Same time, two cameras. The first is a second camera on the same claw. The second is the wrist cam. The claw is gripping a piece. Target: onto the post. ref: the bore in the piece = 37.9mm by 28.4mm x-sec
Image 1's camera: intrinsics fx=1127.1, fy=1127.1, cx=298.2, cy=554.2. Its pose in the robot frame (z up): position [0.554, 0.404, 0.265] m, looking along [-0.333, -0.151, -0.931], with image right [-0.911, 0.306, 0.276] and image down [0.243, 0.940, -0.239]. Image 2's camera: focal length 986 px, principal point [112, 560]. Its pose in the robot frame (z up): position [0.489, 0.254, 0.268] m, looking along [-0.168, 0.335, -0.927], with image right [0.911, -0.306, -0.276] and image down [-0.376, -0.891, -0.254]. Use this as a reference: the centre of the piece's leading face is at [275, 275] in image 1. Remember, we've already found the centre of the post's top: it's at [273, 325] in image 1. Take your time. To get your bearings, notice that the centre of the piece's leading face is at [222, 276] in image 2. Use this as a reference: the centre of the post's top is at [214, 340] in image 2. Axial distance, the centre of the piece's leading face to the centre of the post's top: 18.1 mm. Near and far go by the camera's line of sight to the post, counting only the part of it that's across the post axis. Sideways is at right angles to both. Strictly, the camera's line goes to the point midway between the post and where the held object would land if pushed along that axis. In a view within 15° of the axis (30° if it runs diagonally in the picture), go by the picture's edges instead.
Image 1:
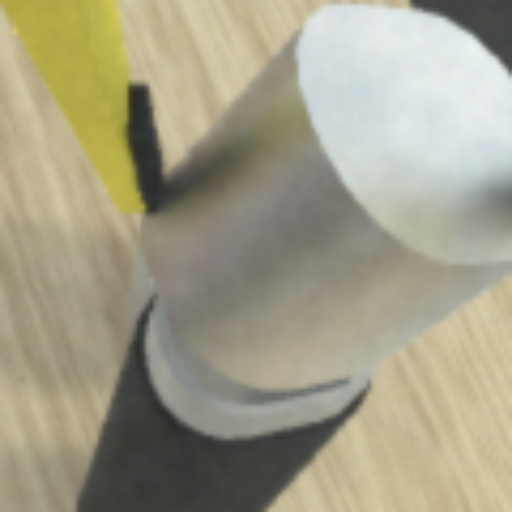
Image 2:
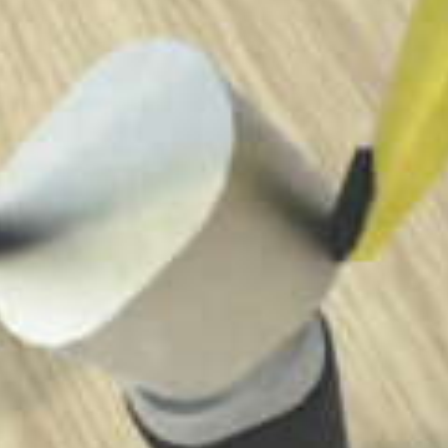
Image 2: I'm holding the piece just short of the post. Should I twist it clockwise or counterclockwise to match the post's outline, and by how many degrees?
Clockwise, 7.3 degrees.

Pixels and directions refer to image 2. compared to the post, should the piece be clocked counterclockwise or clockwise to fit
clockwise

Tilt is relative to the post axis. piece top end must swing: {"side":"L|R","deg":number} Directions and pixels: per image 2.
{"side":"R","deg":21.9}

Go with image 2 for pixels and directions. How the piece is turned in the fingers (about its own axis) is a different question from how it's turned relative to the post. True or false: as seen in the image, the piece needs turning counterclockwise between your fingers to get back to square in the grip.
False

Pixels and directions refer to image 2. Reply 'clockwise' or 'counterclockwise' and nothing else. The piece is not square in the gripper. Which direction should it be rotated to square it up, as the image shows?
clockwise

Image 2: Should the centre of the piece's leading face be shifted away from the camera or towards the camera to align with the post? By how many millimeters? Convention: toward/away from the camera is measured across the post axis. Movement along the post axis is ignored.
0 mm

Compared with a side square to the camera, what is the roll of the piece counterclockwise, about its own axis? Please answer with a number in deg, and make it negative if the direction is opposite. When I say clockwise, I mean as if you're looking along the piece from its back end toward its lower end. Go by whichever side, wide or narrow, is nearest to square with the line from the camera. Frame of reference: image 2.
-20.4

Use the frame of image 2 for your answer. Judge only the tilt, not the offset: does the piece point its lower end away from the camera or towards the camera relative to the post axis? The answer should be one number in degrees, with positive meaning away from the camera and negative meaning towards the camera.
1.1

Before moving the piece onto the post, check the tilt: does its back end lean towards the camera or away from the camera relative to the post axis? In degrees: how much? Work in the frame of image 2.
Towards, 1.1 degrees
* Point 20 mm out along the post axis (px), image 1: [310, 264]
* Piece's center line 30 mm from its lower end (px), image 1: [421, 151]
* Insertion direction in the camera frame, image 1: [-0.28, 0.24, 0.93]
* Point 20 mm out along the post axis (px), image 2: [192, 283]
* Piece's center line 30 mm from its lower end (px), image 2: [111, 205]
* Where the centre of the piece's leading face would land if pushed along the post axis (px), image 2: [240, 329]
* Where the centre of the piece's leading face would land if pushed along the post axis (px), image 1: [244, 331]

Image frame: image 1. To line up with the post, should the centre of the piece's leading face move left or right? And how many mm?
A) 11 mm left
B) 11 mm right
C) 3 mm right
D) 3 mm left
C
